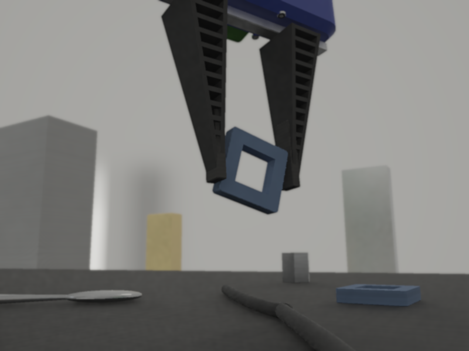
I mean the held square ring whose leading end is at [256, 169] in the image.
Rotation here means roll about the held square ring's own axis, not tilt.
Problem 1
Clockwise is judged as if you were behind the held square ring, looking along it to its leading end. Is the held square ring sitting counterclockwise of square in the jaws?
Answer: yes

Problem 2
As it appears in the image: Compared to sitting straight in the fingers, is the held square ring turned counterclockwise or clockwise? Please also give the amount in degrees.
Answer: clockwise, 16 deg
